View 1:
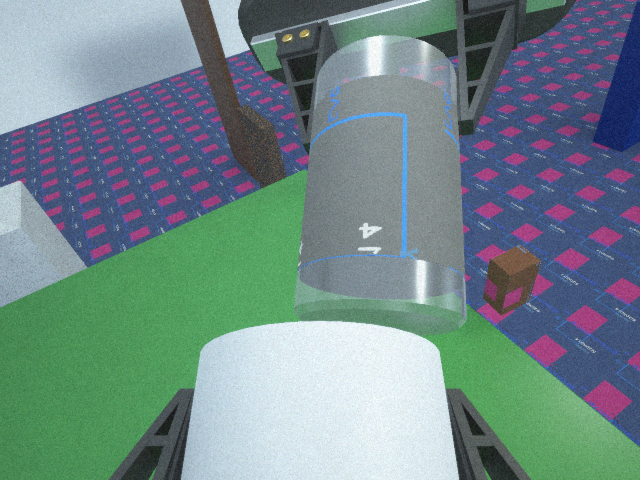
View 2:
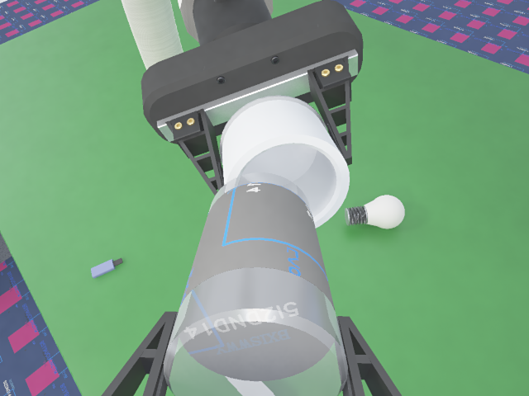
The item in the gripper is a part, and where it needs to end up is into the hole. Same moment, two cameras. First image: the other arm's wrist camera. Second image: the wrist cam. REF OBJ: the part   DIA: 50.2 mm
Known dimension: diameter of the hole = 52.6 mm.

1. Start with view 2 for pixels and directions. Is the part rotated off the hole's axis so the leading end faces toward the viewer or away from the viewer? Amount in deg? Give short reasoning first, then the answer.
Leading end at (260, 217)
50 mm back along its center line: (258, 286)
If it were straight, that would be at (276, 301)
The difference has a component of 16.2 px toward the viewer
At about 1.66 px/mm, that's 16.2 / 1.66 = 9.8 mm
Its back end leans asin(9.8 / 50) = 11° that way, so its leading end points away from the viewer
Final answer: away, 11°
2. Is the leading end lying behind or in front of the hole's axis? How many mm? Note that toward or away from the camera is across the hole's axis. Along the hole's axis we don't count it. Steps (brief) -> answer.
View 2: leading end at (260, 217), hole at (288, 191)
View 1: leading end at (377, 324), hole at (320, 362)
Let g be the gap along the axis, d the offset away from view 2's camera, and s the offset to the right in view 2
s ≈ -16.8 mm
In view 2 it looks 7.9 mm out along the axis: 0.61 g + 0.79 d + 0.06 s = 7.9
In view 1 it looks 10.9 mm out along the axis: 0.97 g - 0.26 d - 0.02 s = 10.9
Solving: g = 11.5 mm, d = 2.4 mm
Final answer: behind, 2.4 mm
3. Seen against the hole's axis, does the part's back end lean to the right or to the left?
left
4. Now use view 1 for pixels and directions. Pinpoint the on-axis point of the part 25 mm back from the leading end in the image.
(379, 245)
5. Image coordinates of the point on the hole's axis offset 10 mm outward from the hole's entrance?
(320, 328)
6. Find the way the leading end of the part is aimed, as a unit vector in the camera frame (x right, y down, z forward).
[-0.08, 0.94, -0.34]
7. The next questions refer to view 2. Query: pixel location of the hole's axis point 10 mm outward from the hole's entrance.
(292, 203)
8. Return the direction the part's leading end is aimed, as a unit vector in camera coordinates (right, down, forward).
[0.01, -0.46, 0.89]
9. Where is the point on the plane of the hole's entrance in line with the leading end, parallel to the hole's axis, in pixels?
(257, 203)
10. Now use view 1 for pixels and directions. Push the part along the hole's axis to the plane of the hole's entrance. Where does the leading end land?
(380, 363)
